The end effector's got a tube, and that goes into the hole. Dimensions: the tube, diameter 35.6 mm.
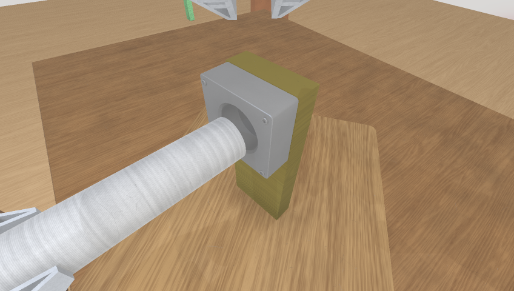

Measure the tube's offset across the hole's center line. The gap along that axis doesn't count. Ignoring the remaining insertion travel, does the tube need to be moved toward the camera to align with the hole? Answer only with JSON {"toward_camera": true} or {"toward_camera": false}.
{"toward_camera": true}

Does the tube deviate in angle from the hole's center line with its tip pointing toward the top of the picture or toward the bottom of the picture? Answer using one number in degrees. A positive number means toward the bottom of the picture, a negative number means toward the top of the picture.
3

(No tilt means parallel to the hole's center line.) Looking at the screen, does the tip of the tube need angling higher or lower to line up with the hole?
Higher

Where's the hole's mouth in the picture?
(236, 129)

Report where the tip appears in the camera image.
(230, 137)

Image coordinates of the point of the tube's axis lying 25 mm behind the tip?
(203, 154)

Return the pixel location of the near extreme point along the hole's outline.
(248, 121)

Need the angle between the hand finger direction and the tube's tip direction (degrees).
0

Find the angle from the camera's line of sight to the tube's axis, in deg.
65

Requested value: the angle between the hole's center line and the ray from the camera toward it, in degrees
62

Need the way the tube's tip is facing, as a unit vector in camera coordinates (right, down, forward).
[0.71, -0.49, 0.50]

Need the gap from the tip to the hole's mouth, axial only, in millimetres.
7

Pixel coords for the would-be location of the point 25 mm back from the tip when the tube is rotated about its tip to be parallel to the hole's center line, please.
(204, 155)

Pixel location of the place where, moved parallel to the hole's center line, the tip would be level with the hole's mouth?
(237, 133)
